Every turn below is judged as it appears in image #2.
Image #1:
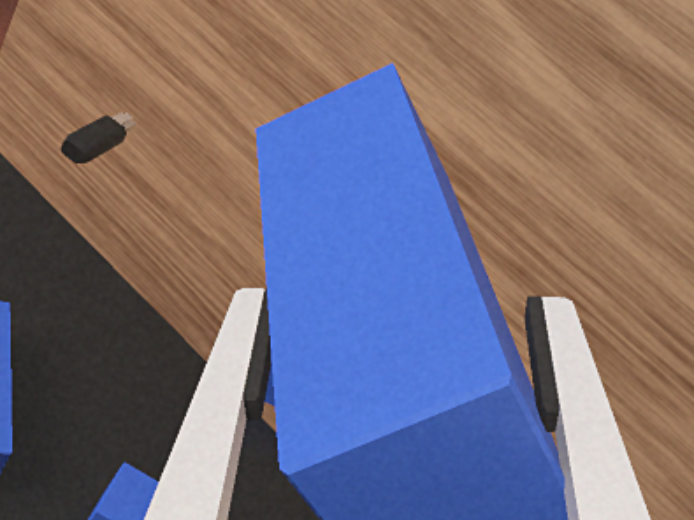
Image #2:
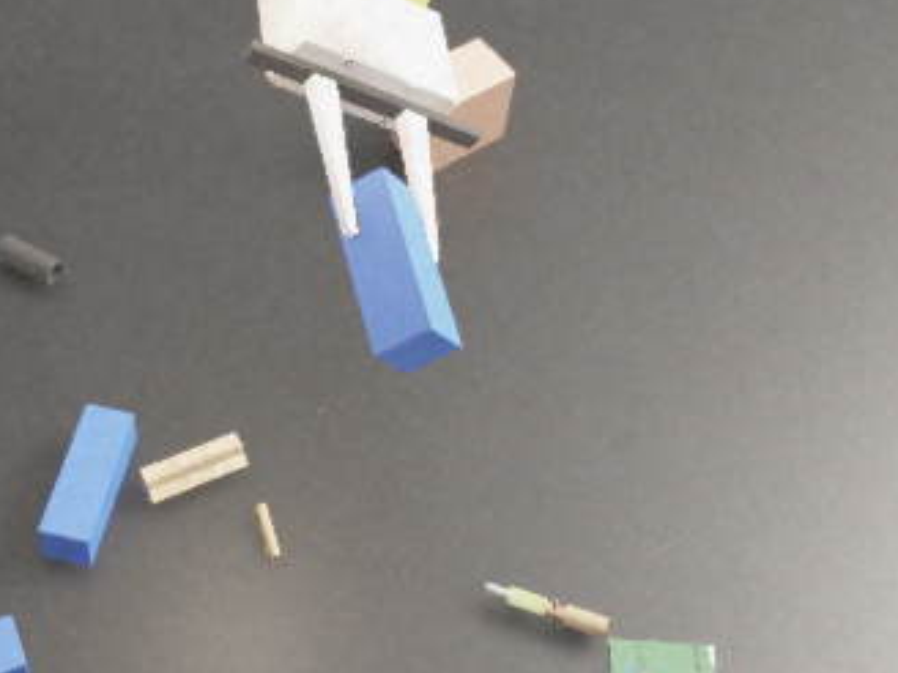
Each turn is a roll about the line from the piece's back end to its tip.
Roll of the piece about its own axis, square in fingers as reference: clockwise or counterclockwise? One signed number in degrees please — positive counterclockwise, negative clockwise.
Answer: -24
